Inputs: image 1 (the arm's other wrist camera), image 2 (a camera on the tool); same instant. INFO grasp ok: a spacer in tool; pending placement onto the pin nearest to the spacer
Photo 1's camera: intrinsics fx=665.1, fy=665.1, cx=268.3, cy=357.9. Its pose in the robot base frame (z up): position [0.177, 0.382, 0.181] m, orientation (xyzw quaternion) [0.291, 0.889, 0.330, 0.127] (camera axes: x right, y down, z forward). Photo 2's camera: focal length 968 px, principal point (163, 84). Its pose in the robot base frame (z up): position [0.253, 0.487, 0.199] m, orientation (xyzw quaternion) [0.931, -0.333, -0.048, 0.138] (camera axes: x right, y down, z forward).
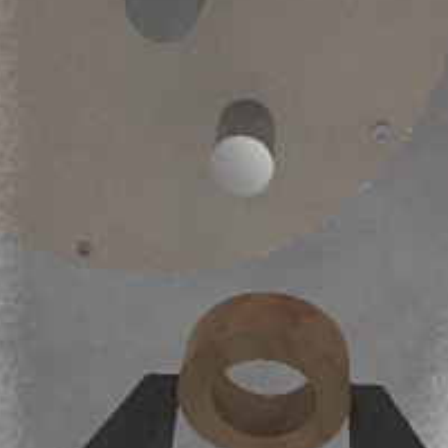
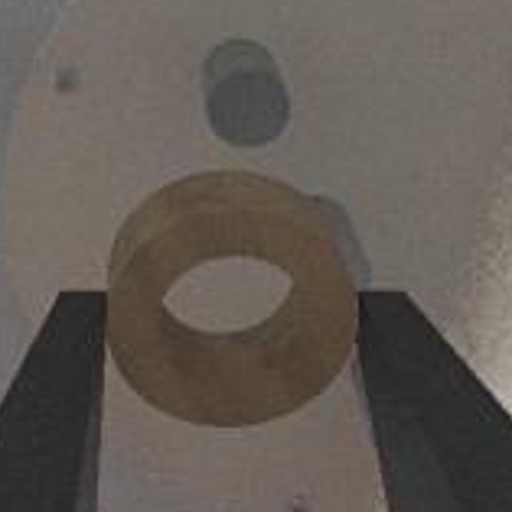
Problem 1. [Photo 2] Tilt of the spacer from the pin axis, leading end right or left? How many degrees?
left, 1.1°
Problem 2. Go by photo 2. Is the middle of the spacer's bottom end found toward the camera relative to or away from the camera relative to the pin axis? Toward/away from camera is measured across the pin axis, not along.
toward
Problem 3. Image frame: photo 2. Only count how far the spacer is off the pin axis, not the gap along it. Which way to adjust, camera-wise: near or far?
Far.
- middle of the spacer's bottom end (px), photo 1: (267, 359)
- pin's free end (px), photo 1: (241, 166)
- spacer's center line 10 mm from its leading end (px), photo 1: (263, 398)
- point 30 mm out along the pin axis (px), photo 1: (231, 230)
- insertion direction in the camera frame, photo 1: [0.03, -0.66, 0.75]
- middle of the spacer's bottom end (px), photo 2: (223, 273)
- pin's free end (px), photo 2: (248, 109)
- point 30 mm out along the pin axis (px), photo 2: (265, 169)
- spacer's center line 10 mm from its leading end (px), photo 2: (232, 321)
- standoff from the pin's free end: 67.9 mm
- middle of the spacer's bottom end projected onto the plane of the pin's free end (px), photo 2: (200, 99)
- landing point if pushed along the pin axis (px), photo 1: (277, 176)
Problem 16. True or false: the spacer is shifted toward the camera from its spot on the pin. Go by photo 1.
False
